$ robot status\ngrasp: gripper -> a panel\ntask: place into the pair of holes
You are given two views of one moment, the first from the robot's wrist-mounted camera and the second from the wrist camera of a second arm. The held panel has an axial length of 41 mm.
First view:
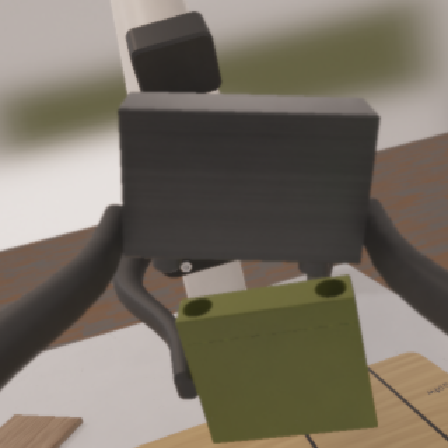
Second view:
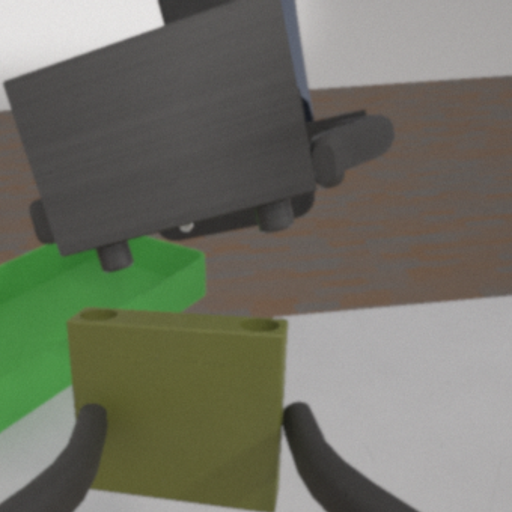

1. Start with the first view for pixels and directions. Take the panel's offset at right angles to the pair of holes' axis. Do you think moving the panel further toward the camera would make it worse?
Yes

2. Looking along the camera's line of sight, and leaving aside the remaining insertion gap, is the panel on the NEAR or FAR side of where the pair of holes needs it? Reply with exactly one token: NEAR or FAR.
NEAR

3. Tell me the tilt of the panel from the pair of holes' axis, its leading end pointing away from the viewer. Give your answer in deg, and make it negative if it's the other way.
2

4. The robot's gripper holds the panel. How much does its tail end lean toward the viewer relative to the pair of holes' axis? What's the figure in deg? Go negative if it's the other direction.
2

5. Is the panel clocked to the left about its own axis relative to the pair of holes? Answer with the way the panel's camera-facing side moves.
no

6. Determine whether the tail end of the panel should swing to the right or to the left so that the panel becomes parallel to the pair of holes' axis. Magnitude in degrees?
15° left

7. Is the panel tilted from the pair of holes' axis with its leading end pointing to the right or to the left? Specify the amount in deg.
15° left
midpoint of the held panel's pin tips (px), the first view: (239, 268)
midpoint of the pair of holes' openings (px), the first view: (262, 298)
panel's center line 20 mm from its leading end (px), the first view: (243, 191)
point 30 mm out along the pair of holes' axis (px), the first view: (237, 193)
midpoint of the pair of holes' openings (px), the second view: (176, 319)
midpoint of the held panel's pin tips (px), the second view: (195, 249)
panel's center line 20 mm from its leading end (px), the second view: (169, 152)
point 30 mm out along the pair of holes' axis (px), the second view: (174, 170)
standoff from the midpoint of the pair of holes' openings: 13.6 mm
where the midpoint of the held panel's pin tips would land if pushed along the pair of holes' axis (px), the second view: (195, 311)
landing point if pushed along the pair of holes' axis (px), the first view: (251, 314)

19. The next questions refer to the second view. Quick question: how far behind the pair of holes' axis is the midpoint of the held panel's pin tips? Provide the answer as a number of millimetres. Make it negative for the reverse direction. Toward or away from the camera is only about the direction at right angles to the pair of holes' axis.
5.7

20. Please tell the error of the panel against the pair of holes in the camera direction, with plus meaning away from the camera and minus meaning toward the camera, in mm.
+5.7 mm

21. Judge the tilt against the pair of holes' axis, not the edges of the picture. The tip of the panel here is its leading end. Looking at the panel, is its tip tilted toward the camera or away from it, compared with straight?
toward

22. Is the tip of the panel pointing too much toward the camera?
Yes
